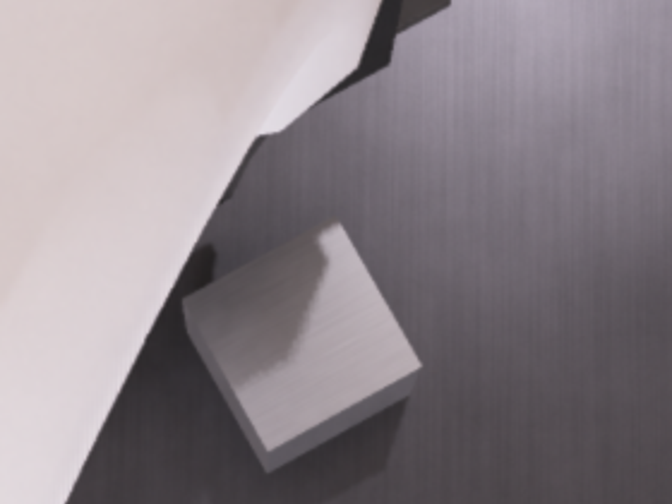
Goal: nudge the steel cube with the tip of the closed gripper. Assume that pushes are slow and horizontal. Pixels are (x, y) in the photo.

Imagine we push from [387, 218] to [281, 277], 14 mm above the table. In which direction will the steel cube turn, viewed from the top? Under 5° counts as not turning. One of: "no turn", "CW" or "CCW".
CCW

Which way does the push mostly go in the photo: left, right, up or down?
left
